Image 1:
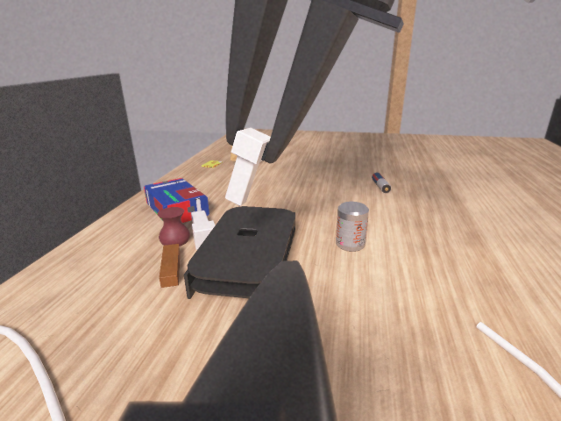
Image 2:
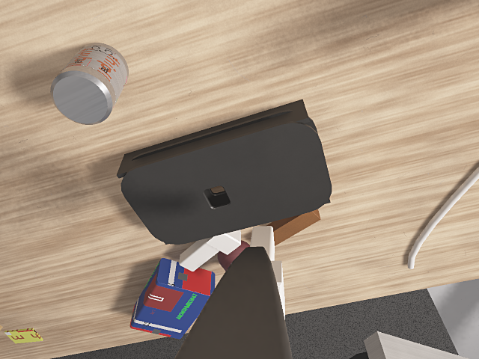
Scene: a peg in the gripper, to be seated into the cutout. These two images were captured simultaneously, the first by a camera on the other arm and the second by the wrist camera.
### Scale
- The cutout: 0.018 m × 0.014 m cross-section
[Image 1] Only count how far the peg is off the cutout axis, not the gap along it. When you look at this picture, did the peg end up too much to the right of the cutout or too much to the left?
left
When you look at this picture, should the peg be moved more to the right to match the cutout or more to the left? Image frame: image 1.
right
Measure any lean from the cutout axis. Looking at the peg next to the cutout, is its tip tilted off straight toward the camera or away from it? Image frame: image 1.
Its tip is tilted off away from the camera.
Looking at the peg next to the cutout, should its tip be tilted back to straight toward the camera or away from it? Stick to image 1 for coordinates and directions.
Its tip should be tilted back toward the camera.
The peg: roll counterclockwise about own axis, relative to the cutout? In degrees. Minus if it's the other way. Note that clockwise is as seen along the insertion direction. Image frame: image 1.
-12
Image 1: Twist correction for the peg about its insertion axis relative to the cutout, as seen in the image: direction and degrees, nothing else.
counterclockwise 12°
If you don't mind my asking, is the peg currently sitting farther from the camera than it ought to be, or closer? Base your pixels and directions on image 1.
closer
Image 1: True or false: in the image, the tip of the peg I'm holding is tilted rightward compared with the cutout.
False
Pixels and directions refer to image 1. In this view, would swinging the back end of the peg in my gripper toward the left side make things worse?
No
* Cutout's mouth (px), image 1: (247, 232)
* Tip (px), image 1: (235, 200)
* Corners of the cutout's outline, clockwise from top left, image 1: (240, 228), (258, 229), (254, 236), (236, 234)
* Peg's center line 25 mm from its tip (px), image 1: (243, 174)
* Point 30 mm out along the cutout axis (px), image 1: (245, 203)
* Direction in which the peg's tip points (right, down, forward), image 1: [-0.32, 0.84, 0.44]
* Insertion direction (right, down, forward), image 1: [0.01, 0.91, 0.42]
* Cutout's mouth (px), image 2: (217, 197)
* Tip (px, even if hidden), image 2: (263, 237)
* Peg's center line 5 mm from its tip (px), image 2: (263, 241)
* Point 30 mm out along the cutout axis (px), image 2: (215, 229)
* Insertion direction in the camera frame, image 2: [-0.03, -0.63, 0.78]
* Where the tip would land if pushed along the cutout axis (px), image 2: (258, 186)
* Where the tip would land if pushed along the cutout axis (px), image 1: (238, 248)
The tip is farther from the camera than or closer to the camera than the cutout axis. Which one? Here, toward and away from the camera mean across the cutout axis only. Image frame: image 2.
Closer
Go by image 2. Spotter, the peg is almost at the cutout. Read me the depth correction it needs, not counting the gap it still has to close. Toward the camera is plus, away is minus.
-9 mm
